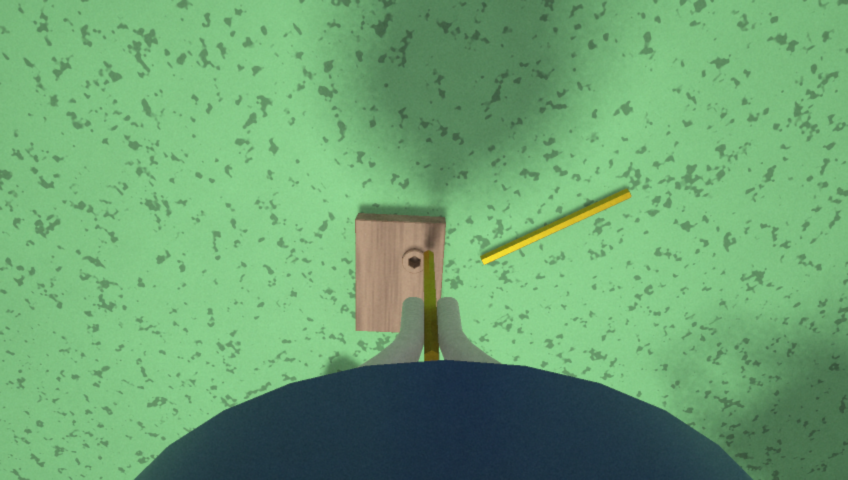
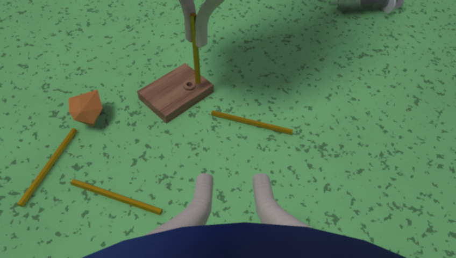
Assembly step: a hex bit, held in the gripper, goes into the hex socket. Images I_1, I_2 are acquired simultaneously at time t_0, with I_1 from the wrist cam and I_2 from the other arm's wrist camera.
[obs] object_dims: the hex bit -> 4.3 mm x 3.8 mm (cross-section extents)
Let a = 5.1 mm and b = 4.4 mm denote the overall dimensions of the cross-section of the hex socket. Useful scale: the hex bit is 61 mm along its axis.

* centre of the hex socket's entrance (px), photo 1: (414, 262)
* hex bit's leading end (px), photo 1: (428, 254)
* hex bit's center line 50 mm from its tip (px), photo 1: (430, 332)
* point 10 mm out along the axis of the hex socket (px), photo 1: (413, 273)
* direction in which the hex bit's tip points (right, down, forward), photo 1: [0.00, -0.39, 0.92]
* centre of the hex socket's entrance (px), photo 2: (189, 83)
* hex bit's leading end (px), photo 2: (198, 82)
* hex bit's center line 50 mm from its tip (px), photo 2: (194, 29)
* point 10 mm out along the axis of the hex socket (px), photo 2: (188, 74)
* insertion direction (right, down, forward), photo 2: [-0.05, 0.62, 0.78]
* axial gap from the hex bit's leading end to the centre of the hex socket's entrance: 2 mm
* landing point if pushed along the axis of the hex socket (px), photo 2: (198, 84)
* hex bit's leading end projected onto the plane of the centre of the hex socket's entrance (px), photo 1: (428, 252)
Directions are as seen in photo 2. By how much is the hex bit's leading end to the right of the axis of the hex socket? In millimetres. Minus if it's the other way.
7
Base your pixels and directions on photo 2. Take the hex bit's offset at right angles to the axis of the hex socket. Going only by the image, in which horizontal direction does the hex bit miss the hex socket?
Rightward
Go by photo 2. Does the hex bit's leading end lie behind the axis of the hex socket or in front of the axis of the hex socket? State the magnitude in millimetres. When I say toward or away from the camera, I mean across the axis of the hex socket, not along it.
in front, 1 mm
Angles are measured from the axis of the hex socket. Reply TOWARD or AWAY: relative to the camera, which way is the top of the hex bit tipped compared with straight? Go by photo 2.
TOWARD
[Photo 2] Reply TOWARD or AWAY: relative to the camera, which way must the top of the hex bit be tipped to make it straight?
AWAY
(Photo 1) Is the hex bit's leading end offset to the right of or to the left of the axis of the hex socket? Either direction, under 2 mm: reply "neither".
right
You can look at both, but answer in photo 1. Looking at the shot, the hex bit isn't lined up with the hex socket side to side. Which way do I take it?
Left
